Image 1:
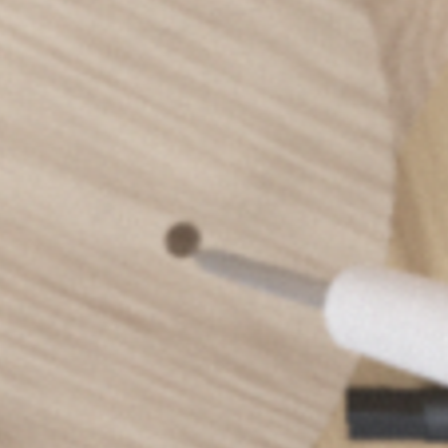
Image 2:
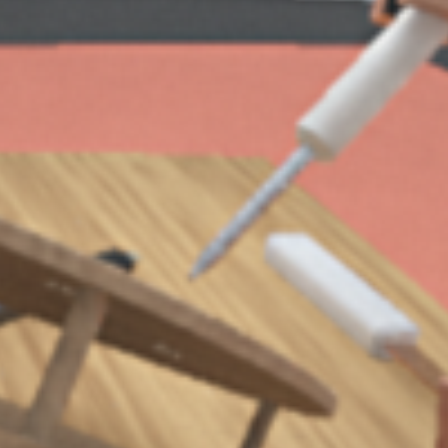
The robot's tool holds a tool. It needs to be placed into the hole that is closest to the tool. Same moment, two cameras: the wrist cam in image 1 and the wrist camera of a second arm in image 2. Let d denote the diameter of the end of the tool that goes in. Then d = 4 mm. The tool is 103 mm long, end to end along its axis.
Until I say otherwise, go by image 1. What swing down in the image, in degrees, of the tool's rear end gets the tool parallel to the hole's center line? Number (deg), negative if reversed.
5
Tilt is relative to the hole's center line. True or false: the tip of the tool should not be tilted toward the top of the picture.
False
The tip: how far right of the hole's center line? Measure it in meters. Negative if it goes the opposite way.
-0.0009
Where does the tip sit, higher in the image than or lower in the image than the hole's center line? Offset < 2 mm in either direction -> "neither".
neither
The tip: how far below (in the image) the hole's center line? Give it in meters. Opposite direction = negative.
-0.0009
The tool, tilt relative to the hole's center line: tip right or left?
left
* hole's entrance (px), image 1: (183, 240)
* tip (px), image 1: (190, 254)
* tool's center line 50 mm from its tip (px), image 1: (407, 320)
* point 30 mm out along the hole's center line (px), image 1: (220, 296)
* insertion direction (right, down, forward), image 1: [-0.15, -0.14, 0.98]
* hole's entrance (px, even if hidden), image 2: (171, 333)
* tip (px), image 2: (188, 280)
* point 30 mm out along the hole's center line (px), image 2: (225, 200)
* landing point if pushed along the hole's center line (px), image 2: (167, 332)
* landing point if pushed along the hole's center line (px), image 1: (177, 235)
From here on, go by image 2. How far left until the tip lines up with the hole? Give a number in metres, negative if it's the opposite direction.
-0.0009
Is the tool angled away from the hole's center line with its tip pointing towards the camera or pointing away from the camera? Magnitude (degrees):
towards, 7°
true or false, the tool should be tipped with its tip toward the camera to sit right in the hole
false
